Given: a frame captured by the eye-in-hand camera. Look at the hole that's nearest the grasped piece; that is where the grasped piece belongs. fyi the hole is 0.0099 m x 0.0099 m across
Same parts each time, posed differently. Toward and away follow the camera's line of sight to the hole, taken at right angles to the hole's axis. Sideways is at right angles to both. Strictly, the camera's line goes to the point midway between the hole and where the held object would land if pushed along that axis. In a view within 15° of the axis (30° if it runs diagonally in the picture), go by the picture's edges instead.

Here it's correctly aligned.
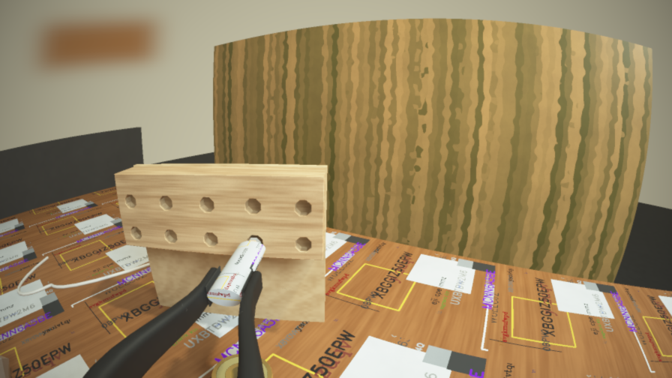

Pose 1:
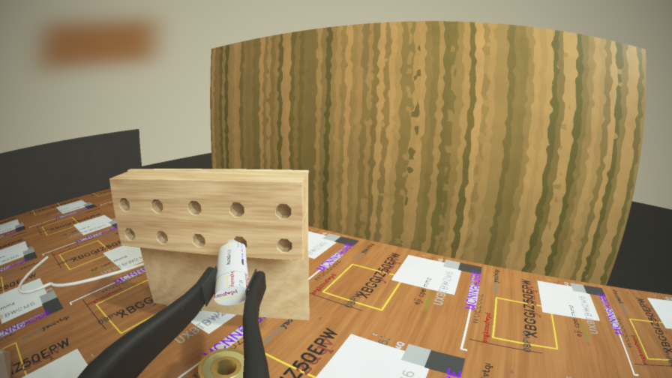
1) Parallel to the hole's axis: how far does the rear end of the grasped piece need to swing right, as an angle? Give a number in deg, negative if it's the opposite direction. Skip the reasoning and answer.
-13
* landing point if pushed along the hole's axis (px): (237, 238)

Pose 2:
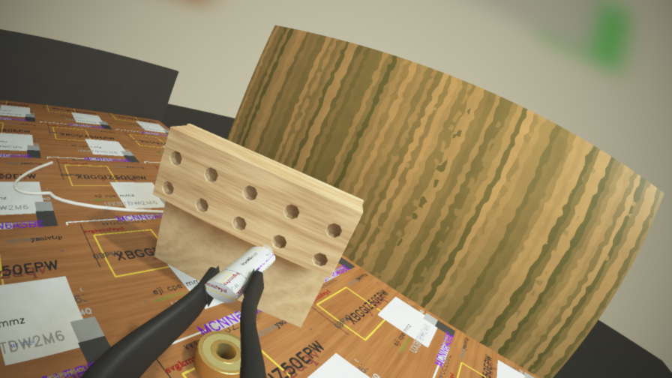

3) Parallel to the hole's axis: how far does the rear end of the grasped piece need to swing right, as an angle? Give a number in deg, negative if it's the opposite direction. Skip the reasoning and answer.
6
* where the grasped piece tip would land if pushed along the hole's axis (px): (273, 239)

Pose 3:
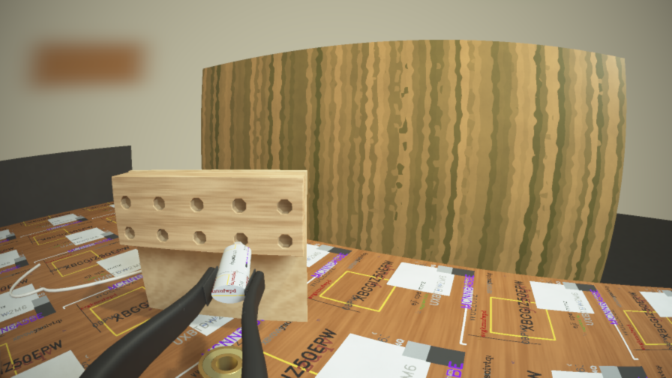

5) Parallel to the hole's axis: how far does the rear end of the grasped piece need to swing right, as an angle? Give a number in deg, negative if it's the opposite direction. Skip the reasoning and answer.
-11
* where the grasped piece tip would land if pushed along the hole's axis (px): (243, 240)
